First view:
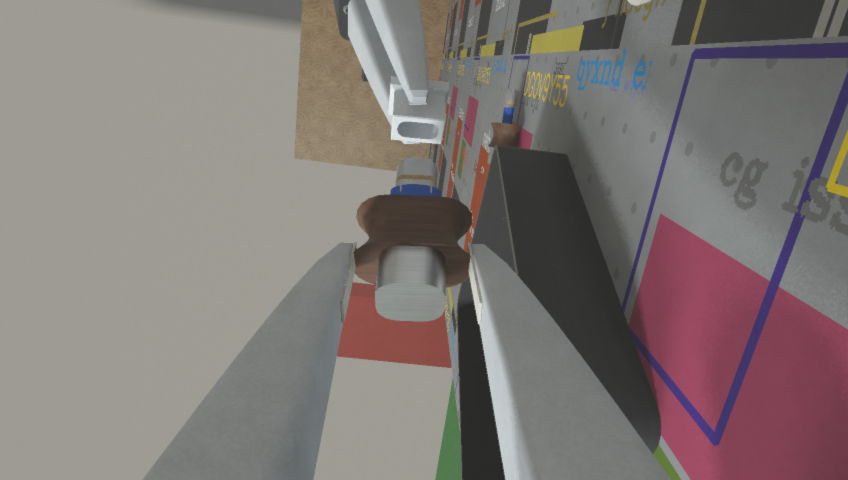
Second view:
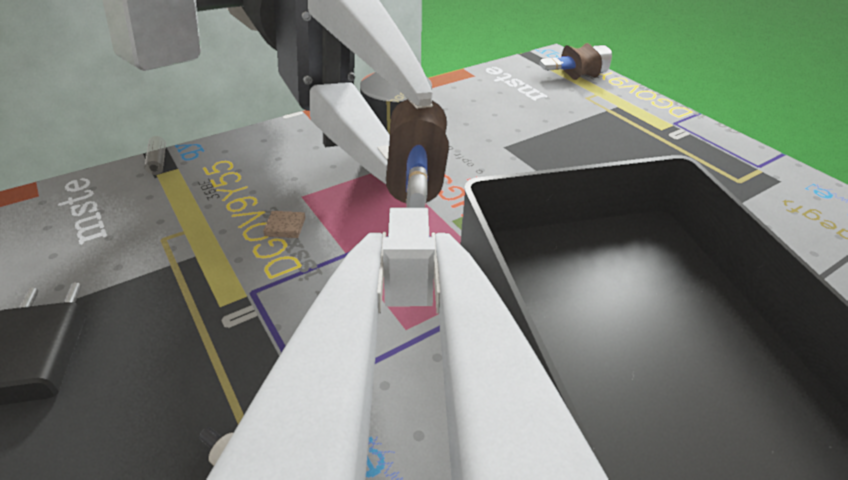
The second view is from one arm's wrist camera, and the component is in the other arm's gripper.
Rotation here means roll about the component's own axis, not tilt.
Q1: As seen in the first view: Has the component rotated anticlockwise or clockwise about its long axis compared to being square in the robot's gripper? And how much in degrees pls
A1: 0°
